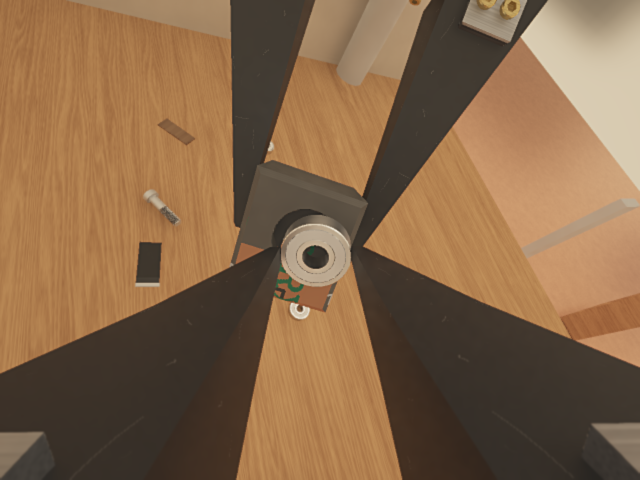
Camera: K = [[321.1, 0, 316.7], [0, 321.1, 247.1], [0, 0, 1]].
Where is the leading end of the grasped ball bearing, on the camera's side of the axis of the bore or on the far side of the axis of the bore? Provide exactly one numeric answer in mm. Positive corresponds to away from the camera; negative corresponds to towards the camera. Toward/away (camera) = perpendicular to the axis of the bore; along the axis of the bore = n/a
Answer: 0
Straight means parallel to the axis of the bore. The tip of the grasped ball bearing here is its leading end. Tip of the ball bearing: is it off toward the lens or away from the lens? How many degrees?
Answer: Toward the lens, 9°
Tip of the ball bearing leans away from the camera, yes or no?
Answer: No
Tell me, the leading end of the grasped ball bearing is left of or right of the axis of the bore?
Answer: right
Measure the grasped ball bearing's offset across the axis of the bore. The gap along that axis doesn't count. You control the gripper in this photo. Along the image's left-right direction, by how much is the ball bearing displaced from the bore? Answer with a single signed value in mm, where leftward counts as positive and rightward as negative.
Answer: -4 mm
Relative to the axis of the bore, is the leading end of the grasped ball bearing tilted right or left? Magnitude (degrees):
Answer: 4 degrees right
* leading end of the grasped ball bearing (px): (317, 246)
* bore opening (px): (305, 242)
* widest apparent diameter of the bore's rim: 66 px
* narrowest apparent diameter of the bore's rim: 63 px
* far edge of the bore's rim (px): (304, 273)
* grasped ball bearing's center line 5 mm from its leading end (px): (316, 252)
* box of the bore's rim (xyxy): [272, 209, 338, 273]
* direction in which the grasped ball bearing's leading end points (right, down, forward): [0.06, -0.46, 0.89]
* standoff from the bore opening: 4 mm
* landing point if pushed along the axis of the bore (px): (316, 242)
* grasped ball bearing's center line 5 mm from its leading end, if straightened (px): (317, 250)
